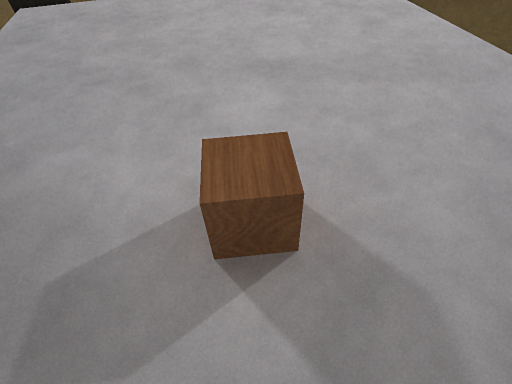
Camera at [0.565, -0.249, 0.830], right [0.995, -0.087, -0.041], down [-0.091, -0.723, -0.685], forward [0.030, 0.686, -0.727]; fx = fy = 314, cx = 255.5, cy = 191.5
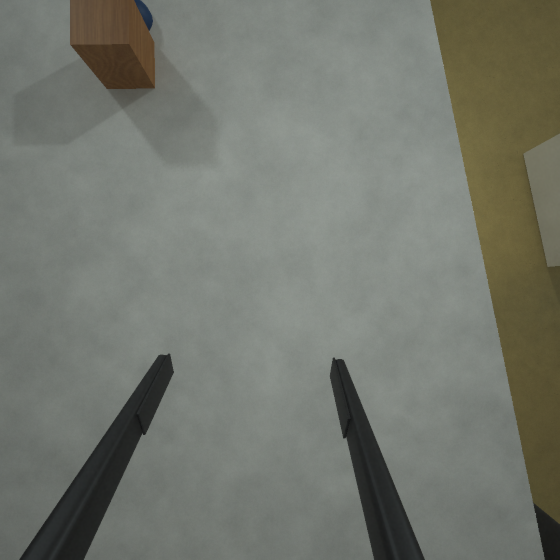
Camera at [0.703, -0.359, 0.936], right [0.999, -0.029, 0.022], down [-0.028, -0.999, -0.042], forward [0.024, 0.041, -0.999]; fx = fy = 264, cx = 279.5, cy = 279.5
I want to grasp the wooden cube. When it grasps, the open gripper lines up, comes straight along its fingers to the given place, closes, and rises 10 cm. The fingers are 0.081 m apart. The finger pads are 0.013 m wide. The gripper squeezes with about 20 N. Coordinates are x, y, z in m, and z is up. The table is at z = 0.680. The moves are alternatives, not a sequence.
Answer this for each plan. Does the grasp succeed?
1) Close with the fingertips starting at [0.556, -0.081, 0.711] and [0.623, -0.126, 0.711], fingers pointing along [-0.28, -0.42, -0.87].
No
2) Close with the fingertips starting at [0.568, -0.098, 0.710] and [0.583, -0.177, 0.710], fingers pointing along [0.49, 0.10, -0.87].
Yes
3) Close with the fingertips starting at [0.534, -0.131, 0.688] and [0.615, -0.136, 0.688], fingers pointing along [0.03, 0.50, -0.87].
Yes
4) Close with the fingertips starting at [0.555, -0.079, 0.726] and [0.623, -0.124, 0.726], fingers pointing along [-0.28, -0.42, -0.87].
No
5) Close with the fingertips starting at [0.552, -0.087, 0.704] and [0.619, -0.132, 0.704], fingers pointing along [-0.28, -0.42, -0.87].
No
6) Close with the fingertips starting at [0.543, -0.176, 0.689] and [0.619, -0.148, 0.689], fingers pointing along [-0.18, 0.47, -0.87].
No
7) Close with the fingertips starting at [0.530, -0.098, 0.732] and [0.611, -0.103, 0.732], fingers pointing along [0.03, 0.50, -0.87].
No
